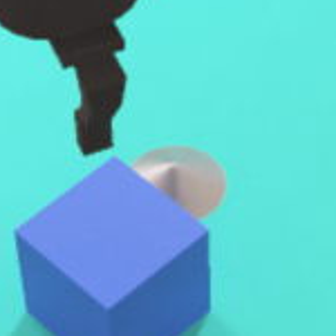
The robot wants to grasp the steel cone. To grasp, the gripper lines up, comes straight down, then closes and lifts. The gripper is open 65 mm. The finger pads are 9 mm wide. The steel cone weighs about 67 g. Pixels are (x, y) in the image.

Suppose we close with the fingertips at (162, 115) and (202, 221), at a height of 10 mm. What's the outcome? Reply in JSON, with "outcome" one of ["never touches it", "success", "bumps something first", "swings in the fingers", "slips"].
{"outcome": "slips"}
